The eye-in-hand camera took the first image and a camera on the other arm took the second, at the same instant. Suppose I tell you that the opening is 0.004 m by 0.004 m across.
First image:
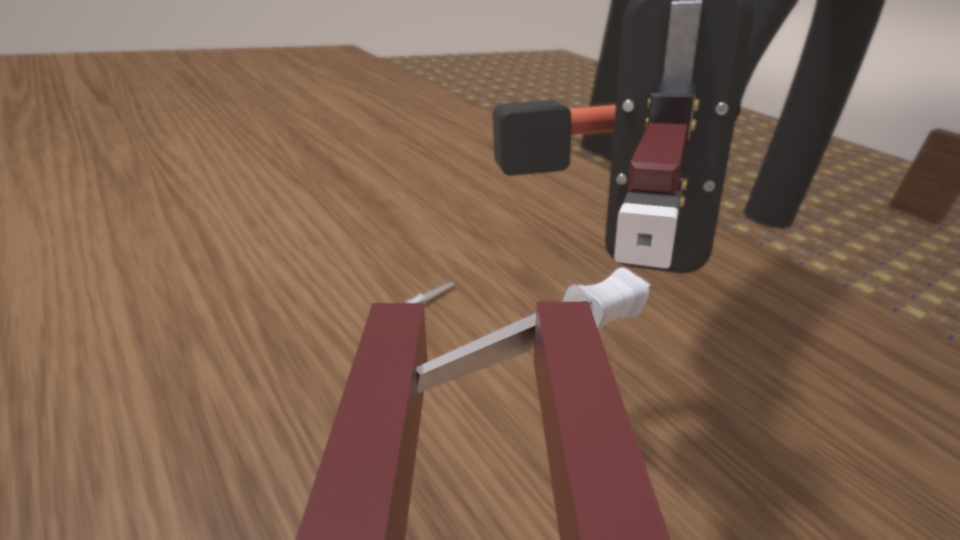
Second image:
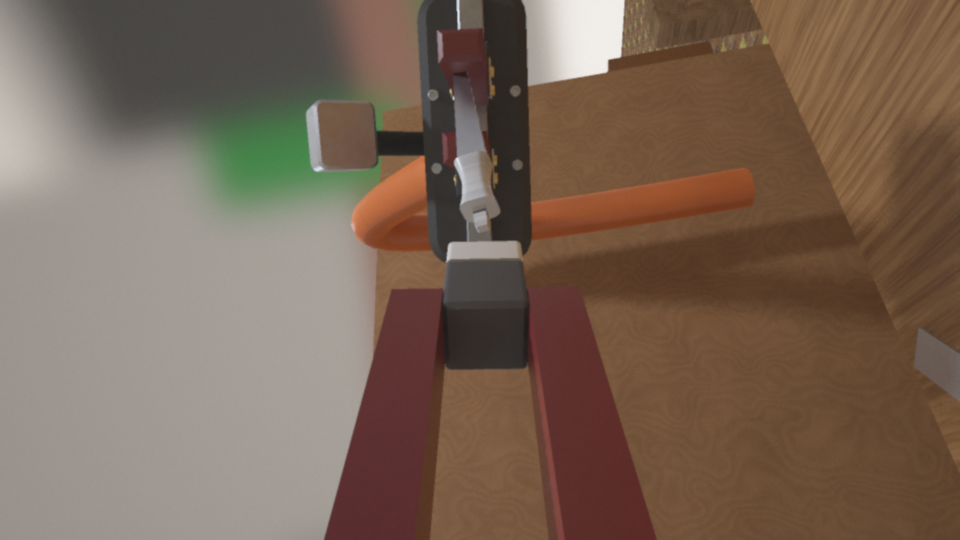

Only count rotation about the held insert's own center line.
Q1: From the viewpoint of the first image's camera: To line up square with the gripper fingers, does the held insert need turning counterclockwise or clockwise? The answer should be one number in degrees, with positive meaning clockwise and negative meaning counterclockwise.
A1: -21

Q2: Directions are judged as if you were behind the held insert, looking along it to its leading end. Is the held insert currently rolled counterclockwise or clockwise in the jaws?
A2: Clockwise

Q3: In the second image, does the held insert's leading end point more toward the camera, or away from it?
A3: Toward

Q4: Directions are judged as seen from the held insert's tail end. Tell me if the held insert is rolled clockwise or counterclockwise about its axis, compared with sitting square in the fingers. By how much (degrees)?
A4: 21° clockwise
